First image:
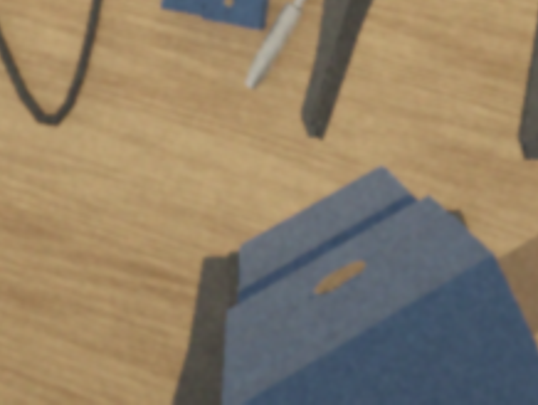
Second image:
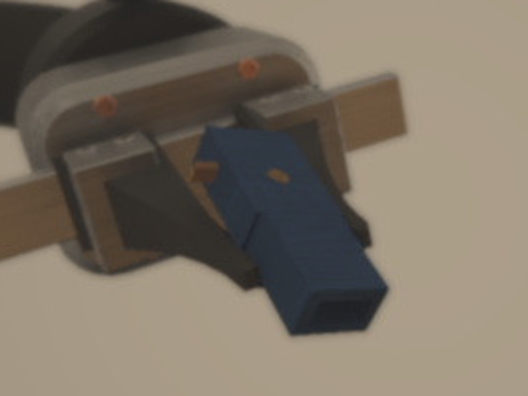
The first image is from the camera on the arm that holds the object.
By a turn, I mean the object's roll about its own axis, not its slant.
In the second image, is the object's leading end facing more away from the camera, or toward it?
toward
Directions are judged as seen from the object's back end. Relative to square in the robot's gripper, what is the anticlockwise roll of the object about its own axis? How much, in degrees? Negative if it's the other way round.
25
